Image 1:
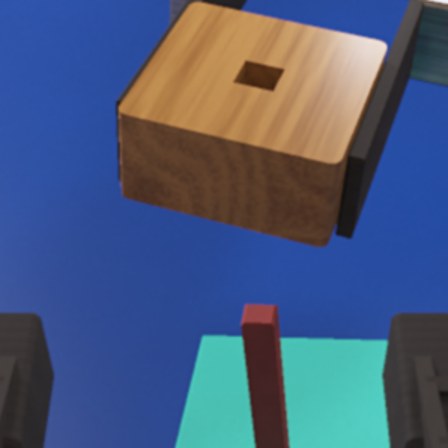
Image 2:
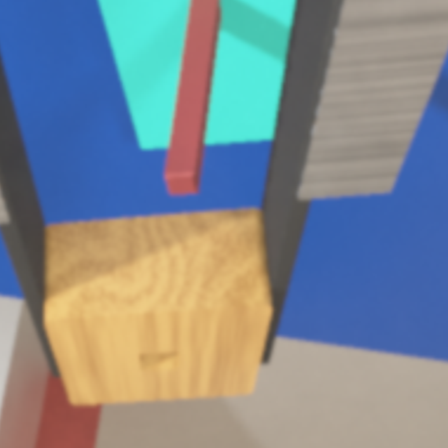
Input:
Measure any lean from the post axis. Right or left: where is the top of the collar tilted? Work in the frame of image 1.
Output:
right
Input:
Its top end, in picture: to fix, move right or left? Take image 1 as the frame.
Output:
left
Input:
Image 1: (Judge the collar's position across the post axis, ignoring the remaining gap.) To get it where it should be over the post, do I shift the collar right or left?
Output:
left
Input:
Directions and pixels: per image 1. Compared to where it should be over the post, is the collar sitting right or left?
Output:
right
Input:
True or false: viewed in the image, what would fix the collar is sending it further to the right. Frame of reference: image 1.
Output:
False
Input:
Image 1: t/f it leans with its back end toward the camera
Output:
true
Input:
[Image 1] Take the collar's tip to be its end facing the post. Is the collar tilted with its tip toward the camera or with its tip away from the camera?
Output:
It's tilted 7° with its tip away from the camera.
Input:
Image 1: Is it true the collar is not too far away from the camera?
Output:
No
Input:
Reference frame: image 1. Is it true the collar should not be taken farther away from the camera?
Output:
Yes
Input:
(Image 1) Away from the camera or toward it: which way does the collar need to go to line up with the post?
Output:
toward
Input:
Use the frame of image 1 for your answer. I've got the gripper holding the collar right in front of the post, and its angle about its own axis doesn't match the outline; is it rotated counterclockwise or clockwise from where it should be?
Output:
It's rotated 10° clockwise from where it should be.
